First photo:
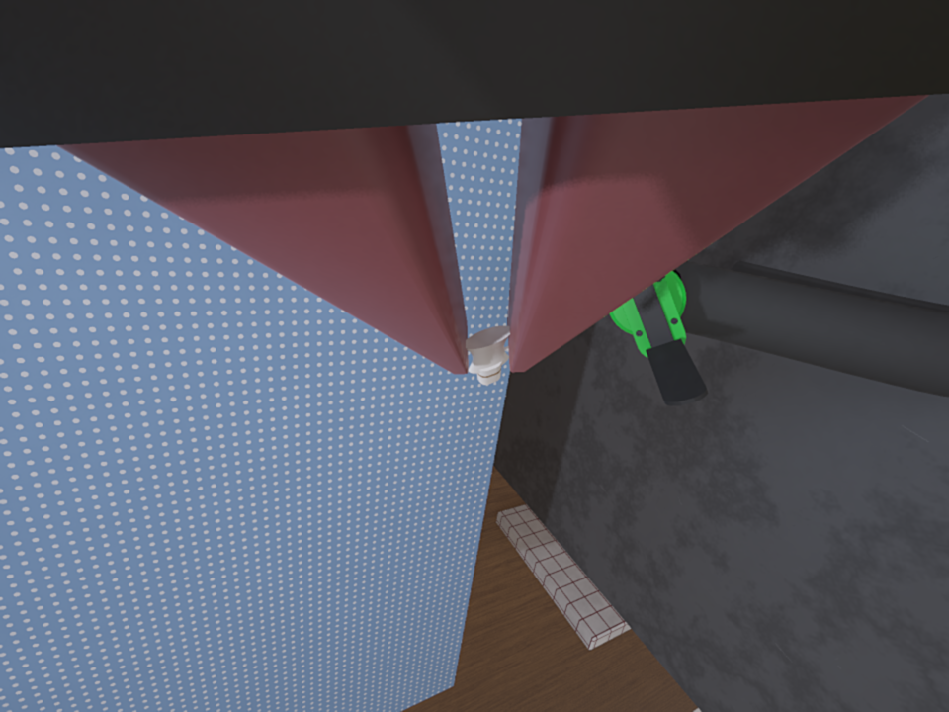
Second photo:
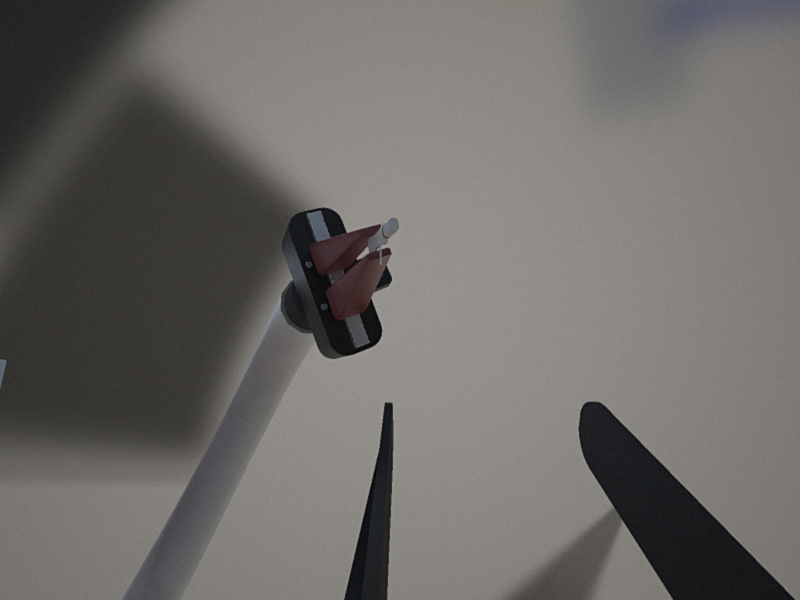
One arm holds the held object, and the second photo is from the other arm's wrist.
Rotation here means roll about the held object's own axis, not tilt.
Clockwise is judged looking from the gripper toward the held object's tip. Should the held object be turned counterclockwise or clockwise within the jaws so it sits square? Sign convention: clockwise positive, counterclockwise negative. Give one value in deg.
18
